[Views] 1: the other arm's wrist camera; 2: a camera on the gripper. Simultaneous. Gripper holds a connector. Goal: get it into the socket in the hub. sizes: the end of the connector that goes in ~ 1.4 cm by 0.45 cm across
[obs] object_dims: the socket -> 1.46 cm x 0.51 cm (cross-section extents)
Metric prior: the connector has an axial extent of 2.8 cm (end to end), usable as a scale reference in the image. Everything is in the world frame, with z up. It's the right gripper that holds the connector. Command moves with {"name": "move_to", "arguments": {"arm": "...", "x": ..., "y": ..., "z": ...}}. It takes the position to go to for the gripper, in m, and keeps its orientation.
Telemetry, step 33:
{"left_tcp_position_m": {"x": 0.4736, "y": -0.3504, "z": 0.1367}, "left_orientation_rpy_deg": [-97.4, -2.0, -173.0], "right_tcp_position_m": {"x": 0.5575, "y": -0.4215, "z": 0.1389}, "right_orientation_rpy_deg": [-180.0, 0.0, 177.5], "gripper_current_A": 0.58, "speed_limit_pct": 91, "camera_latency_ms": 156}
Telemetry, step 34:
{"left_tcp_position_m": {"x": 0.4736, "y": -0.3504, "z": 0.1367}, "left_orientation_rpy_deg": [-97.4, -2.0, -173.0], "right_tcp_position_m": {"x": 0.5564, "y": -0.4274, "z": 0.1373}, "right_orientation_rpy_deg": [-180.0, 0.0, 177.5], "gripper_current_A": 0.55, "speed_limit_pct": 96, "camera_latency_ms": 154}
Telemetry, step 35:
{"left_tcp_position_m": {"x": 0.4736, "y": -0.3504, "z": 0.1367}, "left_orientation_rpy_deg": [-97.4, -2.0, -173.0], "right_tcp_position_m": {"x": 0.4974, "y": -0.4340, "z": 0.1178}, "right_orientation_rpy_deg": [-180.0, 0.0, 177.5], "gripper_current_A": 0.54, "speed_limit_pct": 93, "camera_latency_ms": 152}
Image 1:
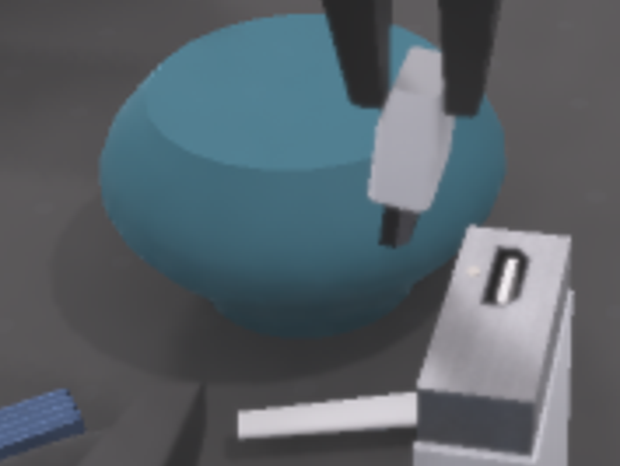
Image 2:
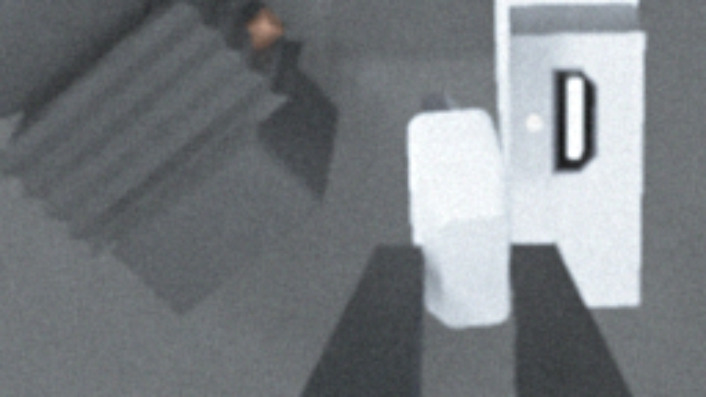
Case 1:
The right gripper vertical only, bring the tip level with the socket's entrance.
{"name": "move_to", "arguments": {"arm": "right", "x": 0.4974, "y": -0.4340, "z": 0.1106}}
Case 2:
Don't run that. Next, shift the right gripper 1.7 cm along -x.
{"name": "move_to", "arguments": {"arm": "right", "x": 0.4804, "y": -0.4340, "z": 0.1178}}
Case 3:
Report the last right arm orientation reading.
[-180.0, 0.0, 177.5]
